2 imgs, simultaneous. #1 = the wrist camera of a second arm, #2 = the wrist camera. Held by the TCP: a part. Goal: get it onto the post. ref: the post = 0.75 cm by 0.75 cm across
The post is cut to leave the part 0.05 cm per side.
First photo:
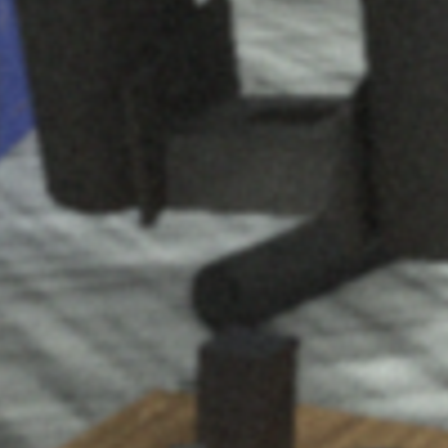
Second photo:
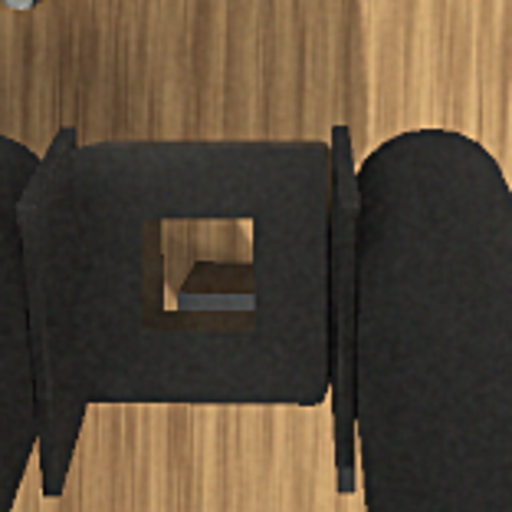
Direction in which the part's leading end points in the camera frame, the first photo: [0.08, 0.95, 0.31]
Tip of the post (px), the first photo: (248, 341)
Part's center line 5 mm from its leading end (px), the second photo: (203, 269)
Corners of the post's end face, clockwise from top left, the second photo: (177, 292), (257, 294), (255, 374), (175, 372)
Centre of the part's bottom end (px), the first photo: (295, 192)

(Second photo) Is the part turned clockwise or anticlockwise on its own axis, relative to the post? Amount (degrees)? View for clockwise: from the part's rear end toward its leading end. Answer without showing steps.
Anticlockwise, 2°
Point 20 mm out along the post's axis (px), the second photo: (199, 389)
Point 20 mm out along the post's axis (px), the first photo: (254, 138)
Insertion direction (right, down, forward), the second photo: [-0.02, -0.02, 1.00]
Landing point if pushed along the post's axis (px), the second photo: (223, 238)
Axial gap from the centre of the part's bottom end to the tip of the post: 13.0 mm
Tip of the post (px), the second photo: (216, 333)
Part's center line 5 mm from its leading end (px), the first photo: (292, 142)

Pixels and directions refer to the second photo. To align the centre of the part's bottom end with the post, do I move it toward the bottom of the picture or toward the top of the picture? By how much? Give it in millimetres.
Down, 8.9 mm

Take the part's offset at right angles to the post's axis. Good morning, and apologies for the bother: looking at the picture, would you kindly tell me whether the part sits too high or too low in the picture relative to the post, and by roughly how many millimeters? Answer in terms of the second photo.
Too high, by 8.9 mm

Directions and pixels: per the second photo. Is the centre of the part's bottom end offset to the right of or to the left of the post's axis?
Right

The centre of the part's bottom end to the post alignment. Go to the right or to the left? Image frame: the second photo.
Left
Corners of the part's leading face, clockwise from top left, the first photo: (163, 213), (244, 167), (423, 172), (351, 220)
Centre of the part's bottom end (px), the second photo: (214, 258)
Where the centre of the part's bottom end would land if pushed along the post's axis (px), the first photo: (290, 318)
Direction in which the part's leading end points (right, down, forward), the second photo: [0.07, -0.04, 1.00]

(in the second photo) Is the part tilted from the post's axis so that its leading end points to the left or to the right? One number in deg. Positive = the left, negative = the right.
-5

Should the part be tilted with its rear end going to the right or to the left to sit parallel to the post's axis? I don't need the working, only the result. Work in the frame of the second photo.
Right

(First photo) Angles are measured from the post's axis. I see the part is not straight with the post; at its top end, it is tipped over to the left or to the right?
It is tipped to the left.

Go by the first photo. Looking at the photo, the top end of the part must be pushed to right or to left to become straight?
right

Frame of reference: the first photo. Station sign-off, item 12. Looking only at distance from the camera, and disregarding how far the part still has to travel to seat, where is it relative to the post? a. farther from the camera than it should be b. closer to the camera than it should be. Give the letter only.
a
